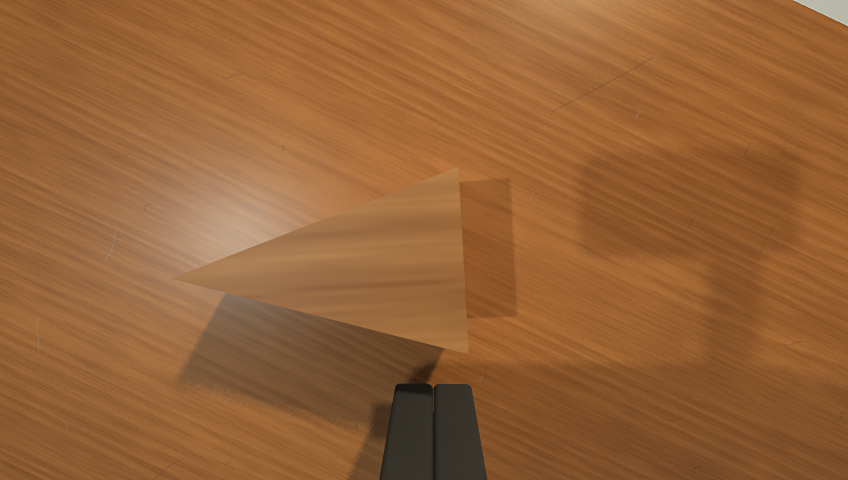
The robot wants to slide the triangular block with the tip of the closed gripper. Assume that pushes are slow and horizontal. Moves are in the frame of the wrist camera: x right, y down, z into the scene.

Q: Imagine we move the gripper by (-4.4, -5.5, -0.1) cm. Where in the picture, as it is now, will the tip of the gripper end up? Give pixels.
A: (290, 230)

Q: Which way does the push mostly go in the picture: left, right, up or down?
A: up

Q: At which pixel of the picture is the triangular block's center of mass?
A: (375, 260)

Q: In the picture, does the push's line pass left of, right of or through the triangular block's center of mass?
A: Left of it

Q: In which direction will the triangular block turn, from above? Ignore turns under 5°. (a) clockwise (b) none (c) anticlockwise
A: a

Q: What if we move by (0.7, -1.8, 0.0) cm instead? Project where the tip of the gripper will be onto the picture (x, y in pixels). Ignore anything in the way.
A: (455, 349)

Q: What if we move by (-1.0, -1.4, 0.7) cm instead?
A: (402, 354)
